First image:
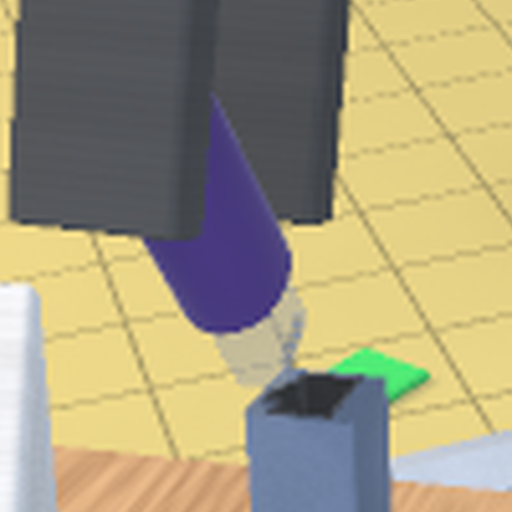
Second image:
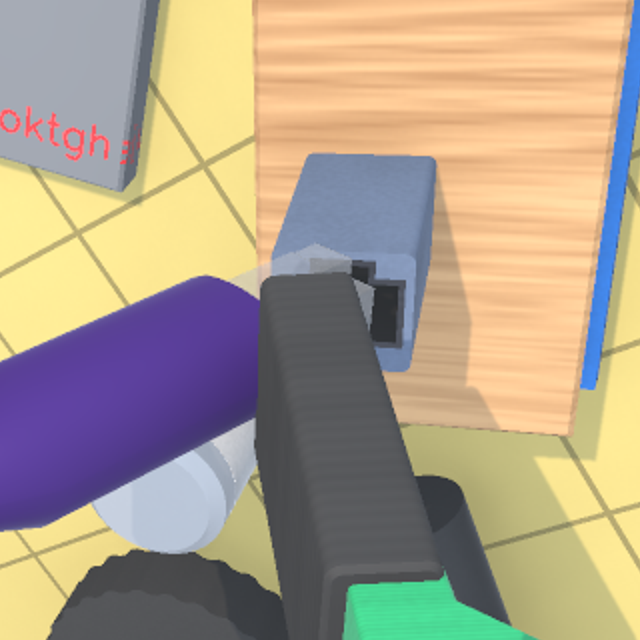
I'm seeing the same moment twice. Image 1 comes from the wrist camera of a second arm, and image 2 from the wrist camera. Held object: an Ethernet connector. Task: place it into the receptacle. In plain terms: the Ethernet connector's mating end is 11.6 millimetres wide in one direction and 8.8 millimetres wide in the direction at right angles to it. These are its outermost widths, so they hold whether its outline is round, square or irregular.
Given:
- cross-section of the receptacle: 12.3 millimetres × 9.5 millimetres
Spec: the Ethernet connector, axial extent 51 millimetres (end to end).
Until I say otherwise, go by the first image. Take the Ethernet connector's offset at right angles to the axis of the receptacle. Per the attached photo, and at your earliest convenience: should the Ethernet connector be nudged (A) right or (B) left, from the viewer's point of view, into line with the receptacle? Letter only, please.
A
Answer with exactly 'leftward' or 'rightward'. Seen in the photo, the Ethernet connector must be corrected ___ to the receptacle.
rightward
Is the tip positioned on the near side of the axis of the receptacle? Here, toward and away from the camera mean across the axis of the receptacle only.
No
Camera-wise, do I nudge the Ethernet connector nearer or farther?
nearer
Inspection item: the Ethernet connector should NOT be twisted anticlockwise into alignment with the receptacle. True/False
False
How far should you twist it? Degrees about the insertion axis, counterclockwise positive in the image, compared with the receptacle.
+3
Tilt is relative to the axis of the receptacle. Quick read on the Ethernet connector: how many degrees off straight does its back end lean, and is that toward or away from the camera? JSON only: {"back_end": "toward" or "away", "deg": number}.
{"back_end": "toward", "deg": 30}
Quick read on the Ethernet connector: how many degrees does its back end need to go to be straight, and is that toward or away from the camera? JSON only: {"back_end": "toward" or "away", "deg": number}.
{"back_end": "away", "deg": 30}
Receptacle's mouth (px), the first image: (316, 395)
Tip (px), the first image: (274, 351)
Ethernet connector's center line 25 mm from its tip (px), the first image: (212, 234)
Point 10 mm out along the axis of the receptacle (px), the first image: (312, 324)
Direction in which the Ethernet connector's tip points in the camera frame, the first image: [0.33, 0.47, 0.82]
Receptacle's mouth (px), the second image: (341, 311)
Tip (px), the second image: (330, 296)
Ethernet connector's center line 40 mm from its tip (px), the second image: (46, 431)
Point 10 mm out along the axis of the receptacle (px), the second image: (328, 358)
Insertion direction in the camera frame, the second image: [0.30, -0.60, 0.74]
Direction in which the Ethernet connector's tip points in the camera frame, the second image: [0.78, -0.39, 0.50]
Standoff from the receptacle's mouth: 0.60 cm
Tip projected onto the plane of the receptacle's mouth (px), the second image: (338, 269)
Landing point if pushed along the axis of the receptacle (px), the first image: (277, 393)
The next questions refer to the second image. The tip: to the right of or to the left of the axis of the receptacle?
Left
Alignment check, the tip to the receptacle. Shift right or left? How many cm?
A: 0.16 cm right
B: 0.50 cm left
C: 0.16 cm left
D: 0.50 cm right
A
